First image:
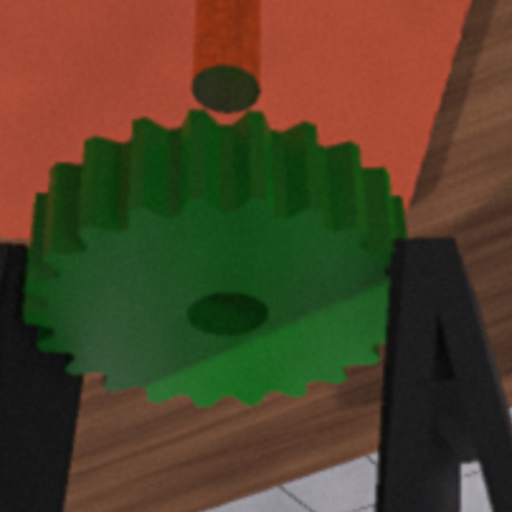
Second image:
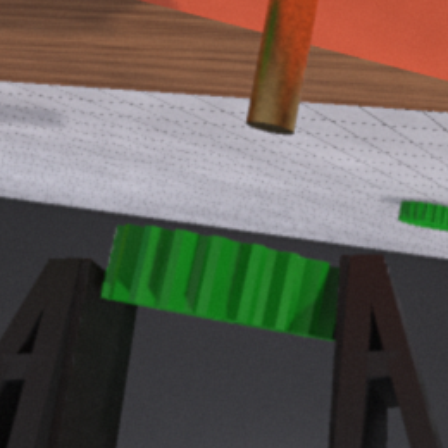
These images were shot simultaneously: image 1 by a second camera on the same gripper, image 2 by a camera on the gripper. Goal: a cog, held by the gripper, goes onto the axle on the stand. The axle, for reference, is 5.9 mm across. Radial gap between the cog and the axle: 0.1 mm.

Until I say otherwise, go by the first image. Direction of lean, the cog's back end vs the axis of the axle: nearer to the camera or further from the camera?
further
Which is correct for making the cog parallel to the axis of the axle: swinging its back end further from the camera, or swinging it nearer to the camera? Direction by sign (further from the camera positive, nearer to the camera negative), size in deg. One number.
-3
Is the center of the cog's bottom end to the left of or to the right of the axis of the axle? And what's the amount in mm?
0 mm
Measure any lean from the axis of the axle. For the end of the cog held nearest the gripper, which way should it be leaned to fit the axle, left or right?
left
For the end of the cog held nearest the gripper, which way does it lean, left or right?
right
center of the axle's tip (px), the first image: (226, 89)
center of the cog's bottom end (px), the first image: (226, 229)
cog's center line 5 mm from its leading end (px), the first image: (227, 280)
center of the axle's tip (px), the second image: (270, 128)
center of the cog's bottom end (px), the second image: (243, 254)
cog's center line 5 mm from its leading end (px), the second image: (235, 295)
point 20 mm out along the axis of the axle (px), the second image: (240, 289)
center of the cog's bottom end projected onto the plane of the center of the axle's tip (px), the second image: (267, 127)
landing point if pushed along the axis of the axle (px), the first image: (229, 93)
